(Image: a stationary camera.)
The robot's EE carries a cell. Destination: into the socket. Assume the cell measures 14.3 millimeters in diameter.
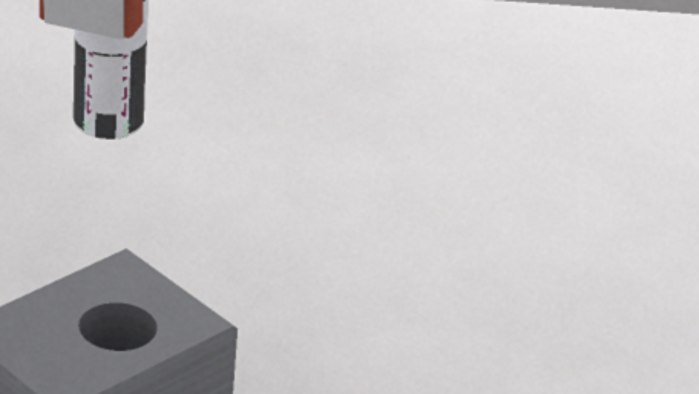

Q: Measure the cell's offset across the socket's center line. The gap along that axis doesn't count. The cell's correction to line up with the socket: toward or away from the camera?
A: Toward
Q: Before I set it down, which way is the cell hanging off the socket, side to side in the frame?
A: Left
